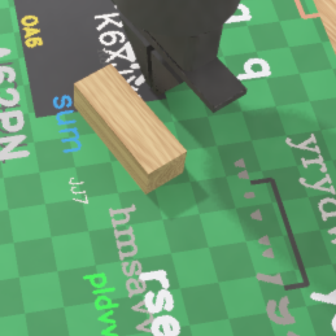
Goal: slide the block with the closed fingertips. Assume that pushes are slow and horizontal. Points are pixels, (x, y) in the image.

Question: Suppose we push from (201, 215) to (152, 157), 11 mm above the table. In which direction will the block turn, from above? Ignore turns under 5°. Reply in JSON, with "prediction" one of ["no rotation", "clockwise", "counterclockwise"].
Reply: {"prediction": "no rotation"}
